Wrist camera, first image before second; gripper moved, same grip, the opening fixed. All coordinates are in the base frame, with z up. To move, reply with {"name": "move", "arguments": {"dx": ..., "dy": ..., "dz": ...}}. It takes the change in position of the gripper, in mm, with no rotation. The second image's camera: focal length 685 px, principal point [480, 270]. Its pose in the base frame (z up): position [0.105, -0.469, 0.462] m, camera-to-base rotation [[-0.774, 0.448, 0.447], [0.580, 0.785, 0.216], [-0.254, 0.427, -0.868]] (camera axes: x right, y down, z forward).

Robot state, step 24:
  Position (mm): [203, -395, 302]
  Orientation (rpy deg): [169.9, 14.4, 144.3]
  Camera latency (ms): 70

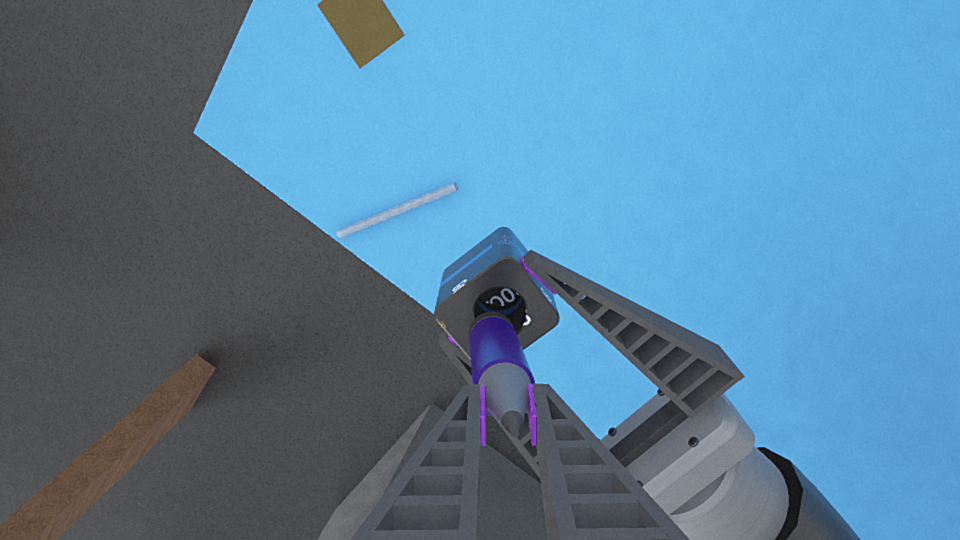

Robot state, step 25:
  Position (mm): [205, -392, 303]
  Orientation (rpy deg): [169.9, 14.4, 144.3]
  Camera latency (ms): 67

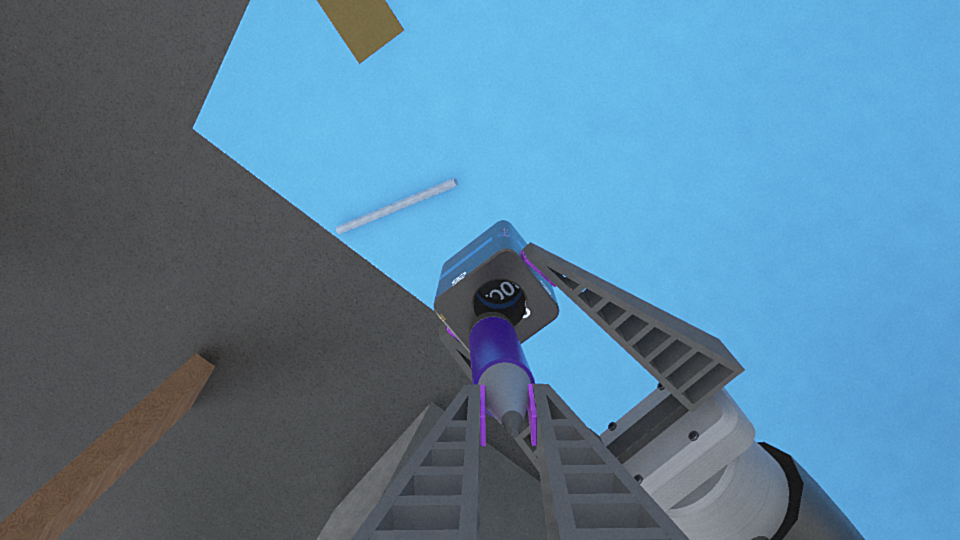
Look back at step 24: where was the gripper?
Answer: [203, -395, 302]

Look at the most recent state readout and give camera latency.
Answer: 67 ms

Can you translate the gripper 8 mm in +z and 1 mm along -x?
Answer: {"name": "move", "arguments": {"dx": -1, "dy": 0, "dz": 8}}
